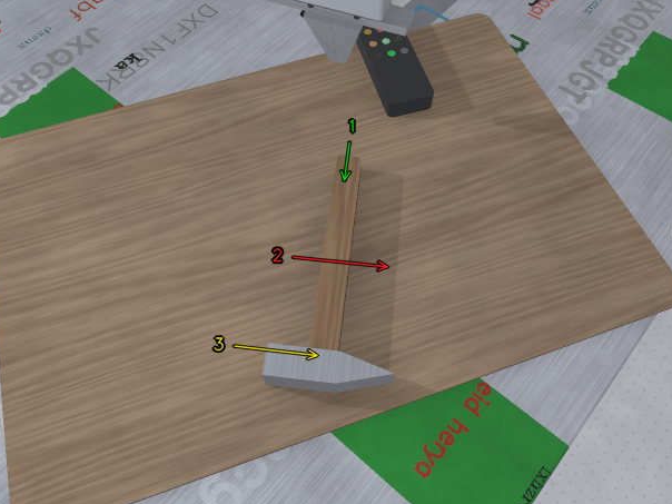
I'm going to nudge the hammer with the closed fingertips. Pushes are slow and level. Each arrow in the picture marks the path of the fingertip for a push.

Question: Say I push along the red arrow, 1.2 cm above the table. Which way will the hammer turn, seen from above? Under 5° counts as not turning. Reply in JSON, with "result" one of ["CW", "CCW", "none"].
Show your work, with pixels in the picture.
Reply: The push goes from (293, 257) to (387, 266).
In the picture, it goes mostly right.
The center of mass is at (319, 354).
The push's line passes above the center of mass.
Pushing right, above the center of mass, turns it clockwise.
Answer: {"result": "CW"}
